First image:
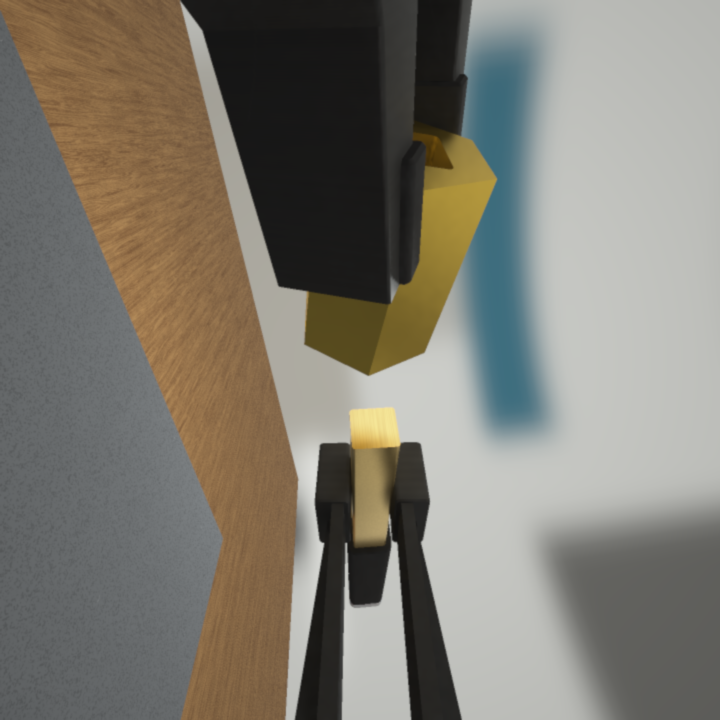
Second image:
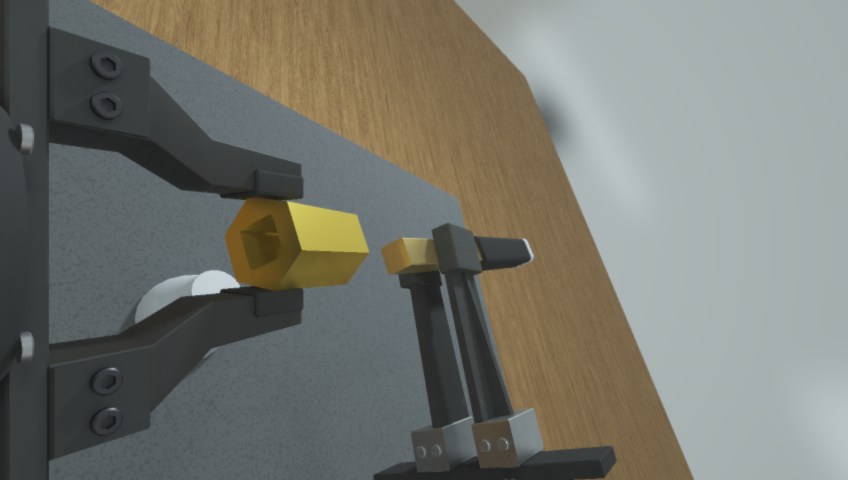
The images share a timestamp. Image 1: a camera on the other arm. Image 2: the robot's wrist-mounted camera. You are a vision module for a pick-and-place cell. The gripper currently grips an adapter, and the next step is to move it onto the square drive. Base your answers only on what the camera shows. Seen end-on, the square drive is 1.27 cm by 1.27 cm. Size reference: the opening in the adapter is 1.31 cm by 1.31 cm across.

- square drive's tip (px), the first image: (374, 427)
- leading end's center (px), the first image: (363, 325)
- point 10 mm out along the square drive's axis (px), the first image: (375, 405)
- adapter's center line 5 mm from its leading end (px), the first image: (367, 308)
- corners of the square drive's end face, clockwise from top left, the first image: (349, 409), (394, 407), (400, 446), (352, 449)
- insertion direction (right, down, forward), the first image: [-0.01, 0.69, 0.73]
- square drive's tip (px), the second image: (395, 256)
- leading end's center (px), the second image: (335, 246)
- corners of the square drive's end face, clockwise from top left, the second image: (380, 248), (402, 236), (411, 264), (389, 275)
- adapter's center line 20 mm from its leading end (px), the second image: (300, 244)
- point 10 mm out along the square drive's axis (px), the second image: (381, 256)
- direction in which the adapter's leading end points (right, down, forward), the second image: [0.39, 0.04, 0.92]
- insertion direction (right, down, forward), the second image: [0.53, 0.01, 0.85]
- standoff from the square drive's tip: 32.1 mm
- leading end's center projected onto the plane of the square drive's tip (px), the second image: (386, 247)
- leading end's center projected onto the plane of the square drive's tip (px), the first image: (361, 411)
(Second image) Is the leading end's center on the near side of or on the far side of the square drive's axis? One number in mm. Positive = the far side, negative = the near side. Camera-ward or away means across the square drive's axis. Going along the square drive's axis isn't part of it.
4.8
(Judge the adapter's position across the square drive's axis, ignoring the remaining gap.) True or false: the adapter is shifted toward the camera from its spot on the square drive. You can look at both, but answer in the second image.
False
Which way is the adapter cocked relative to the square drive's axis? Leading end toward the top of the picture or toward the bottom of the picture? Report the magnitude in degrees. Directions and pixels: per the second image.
1.5° down
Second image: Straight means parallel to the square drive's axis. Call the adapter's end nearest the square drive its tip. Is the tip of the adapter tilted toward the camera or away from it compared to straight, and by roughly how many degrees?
Away from the camera, 8.9°
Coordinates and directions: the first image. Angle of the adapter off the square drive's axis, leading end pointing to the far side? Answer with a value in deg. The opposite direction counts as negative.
0.9
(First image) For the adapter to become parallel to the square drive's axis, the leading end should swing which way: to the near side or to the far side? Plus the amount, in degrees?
0.9° to the near side
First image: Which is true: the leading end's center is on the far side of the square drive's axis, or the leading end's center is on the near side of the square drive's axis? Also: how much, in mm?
5.1 mm to the far side
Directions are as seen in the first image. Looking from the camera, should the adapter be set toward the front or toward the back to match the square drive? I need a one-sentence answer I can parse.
It should be set toward the front.
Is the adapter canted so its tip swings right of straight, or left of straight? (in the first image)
Left
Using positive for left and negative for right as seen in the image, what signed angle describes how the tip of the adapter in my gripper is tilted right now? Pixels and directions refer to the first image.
9.0°
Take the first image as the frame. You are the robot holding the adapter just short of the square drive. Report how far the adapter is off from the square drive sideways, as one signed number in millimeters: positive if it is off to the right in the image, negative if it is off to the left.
-3.5 mm
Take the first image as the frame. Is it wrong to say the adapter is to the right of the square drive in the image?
Yes
